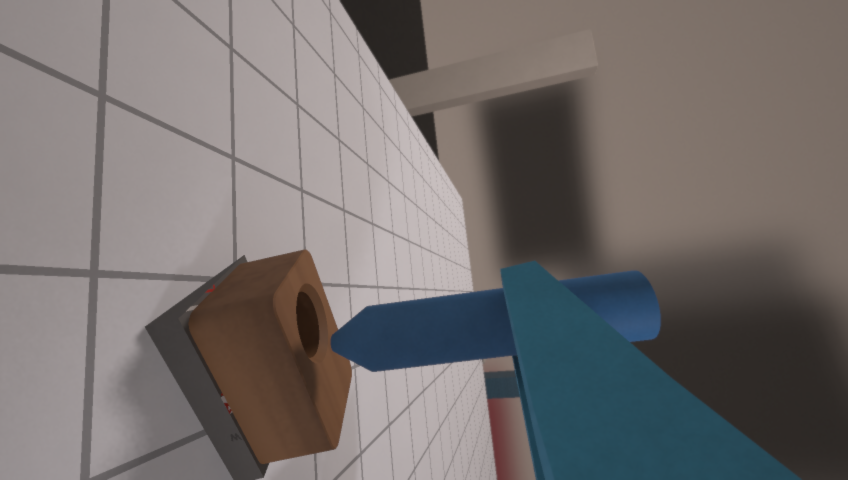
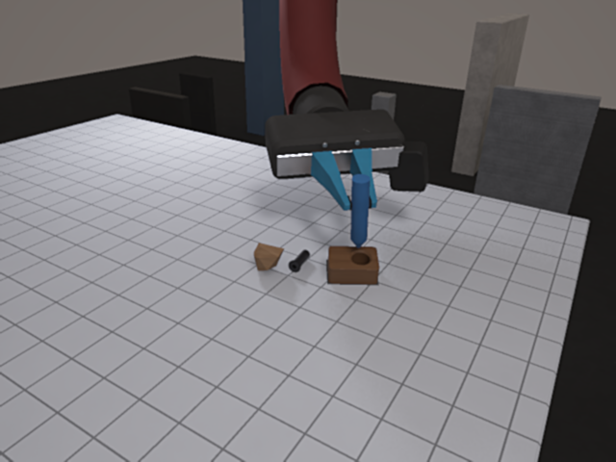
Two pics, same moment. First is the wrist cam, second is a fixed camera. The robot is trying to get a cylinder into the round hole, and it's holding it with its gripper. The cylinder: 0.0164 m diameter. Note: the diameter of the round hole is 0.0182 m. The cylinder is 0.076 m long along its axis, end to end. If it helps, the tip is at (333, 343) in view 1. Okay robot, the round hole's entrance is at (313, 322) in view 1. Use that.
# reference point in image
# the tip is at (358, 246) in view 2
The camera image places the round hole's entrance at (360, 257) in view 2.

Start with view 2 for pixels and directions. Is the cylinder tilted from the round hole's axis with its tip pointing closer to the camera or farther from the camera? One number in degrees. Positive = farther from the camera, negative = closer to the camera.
-3
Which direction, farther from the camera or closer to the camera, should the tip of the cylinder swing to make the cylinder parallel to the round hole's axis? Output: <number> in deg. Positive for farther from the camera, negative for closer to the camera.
3
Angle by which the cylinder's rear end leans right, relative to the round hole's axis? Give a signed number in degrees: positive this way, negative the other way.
-4
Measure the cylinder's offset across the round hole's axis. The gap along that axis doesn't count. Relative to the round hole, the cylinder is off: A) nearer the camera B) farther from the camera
B
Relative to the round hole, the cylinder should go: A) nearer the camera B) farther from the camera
A
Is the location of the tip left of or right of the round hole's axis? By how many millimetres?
Left, 3.5 mm
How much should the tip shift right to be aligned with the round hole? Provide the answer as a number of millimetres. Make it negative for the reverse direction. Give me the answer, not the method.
3.5
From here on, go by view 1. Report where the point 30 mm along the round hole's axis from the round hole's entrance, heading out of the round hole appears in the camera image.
(419, 299)
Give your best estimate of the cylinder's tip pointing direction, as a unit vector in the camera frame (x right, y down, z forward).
[-0.99, 0.14, 0.08]
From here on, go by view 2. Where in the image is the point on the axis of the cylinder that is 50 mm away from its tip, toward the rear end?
(360, 203)
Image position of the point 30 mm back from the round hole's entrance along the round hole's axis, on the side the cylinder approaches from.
(363, 233)
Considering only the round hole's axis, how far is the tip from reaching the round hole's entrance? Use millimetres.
6.7 mm
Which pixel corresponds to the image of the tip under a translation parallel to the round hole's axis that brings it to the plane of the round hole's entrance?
(358, 251)
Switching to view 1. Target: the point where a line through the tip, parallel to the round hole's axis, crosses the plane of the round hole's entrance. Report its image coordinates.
(308, 348)
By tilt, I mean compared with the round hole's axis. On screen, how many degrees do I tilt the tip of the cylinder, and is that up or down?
5°, down
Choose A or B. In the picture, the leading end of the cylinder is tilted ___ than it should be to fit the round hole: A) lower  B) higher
B
